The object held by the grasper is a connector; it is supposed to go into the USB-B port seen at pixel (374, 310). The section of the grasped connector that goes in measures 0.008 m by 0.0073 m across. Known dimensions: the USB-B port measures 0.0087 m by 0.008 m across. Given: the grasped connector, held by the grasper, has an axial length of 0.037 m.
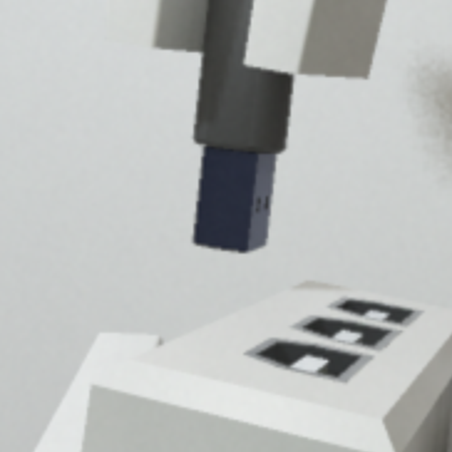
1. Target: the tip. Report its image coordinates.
(228, 246)
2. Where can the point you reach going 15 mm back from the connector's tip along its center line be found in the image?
(242, 123)
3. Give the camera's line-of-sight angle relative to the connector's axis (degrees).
82
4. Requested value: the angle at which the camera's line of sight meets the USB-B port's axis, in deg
78
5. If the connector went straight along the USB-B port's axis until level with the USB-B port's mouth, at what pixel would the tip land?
(223, 276)
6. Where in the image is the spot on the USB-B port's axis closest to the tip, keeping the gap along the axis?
(380, 278)
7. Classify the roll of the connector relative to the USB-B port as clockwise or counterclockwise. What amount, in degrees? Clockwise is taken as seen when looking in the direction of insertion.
4° counterclockwise
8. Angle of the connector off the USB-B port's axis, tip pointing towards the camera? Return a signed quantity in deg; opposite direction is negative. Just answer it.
1
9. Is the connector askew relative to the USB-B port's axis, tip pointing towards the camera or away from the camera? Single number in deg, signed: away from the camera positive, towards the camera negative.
-1
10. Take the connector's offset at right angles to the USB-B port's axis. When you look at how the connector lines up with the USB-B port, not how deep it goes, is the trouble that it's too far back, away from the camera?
Yes
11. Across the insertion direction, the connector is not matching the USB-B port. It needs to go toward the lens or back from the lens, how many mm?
Toward the lens, 6.6 mm.
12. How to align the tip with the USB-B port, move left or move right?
right
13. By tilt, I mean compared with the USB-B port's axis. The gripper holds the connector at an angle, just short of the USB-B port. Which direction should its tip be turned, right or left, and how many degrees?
Left, 2 degrees
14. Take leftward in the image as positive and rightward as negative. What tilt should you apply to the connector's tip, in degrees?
2°
